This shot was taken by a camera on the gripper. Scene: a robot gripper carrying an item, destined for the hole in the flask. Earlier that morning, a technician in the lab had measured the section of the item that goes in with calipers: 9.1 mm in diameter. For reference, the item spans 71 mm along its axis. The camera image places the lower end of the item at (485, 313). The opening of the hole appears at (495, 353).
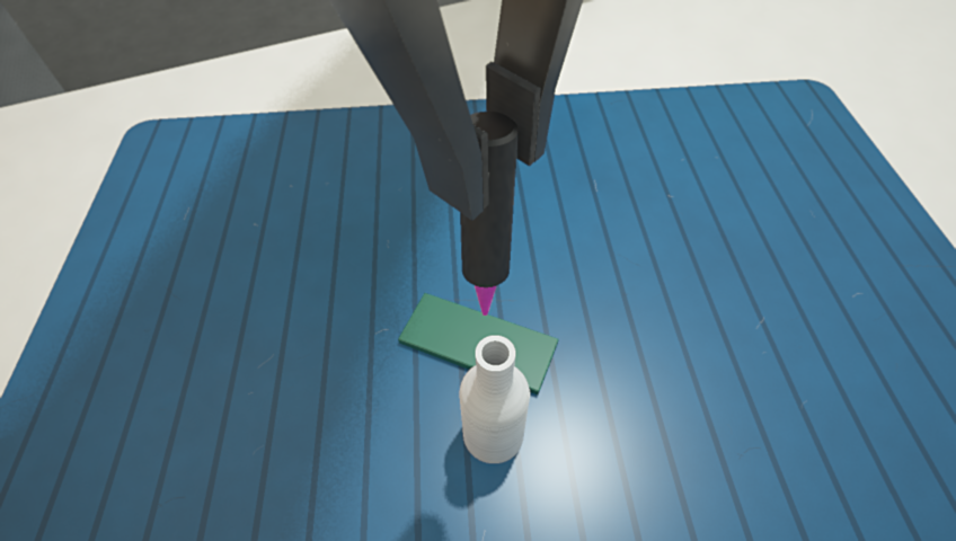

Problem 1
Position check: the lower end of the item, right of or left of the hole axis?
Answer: Left
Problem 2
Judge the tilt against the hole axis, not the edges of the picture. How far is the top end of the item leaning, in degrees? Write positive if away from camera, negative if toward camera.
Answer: +6°
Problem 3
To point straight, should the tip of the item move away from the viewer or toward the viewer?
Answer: away
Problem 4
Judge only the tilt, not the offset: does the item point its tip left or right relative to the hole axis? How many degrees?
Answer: 1° left
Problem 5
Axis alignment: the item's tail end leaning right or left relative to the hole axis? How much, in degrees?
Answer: 1° right
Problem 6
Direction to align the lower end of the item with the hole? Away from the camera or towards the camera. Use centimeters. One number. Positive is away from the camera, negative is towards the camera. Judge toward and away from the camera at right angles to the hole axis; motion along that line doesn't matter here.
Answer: 0.19
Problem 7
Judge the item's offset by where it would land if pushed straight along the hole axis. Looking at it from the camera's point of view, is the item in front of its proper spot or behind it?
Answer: front
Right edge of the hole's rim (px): (509, 353)
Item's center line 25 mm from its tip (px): (485, 260)
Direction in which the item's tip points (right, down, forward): [0.00, 0.68, 0.73]
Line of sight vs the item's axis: 39°
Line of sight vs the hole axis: 28°
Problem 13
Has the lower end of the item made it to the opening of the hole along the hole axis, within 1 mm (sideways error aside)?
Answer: No
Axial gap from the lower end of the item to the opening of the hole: 3.07 cm
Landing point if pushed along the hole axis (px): (485, 357)
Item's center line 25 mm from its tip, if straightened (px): (484, 268)
